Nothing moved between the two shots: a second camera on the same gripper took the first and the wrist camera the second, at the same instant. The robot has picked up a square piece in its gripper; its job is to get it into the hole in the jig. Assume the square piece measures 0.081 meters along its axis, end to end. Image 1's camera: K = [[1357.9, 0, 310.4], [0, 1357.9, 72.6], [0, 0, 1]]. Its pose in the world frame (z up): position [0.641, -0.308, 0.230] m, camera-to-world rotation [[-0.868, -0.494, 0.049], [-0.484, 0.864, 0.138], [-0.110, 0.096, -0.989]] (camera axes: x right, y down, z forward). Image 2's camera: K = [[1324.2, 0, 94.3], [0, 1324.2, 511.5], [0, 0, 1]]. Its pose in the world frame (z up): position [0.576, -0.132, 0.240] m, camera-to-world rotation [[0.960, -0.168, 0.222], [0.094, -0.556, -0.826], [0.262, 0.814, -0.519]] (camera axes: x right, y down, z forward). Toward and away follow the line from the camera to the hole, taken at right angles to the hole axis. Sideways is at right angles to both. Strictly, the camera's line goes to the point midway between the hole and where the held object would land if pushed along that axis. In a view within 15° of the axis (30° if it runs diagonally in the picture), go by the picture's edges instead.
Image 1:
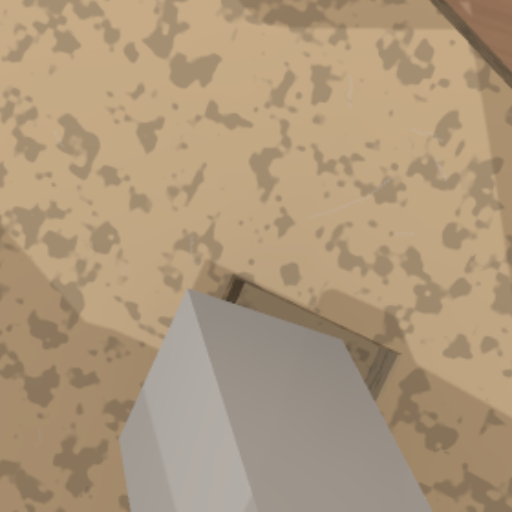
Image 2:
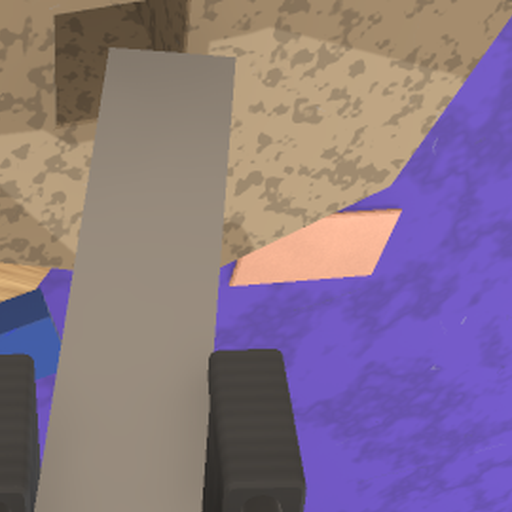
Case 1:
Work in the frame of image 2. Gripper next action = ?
Swing the square piece's rear end 19 deg right and 10 deg away from the camera, pivoting on its tip. Move the square piece 4.3 mm left and 3.4 mm toward the camera. Then guide it straight in.
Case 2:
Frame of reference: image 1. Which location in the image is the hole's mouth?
[279, 395]
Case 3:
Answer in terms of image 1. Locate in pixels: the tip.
[230, 384]
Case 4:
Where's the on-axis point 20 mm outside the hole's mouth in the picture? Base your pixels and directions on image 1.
[251, 465]
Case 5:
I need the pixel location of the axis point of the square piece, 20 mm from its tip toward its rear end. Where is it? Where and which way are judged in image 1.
[265, 491]
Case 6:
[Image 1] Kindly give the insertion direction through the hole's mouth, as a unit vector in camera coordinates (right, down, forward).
[0.11, -0.10, 0.99]
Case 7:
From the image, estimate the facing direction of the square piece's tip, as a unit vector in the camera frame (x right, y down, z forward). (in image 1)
[-0.22, -0.27, 0.94]
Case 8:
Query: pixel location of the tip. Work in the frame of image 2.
[169, 100]
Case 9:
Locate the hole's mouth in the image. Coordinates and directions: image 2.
[120, 63]
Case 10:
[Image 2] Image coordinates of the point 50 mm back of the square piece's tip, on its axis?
[138, 360]
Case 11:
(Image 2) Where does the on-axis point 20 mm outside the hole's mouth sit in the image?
[159, 155]
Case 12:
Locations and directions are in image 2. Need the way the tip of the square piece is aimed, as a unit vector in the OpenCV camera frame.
[0.11, -0.82, 0.56]
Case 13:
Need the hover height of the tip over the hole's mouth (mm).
7.7 mm
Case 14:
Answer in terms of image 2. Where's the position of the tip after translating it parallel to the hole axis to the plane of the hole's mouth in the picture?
[154, 66]
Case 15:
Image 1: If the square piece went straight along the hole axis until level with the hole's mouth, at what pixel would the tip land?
[242, 362]
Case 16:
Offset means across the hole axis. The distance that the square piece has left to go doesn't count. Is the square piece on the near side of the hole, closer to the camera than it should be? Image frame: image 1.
Yes
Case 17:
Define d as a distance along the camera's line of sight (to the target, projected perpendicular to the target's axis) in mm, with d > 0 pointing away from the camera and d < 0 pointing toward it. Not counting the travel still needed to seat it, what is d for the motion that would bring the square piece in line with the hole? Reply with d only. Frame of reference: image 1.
1.6
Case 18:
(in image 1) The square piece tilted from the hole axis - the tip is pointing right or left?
Left
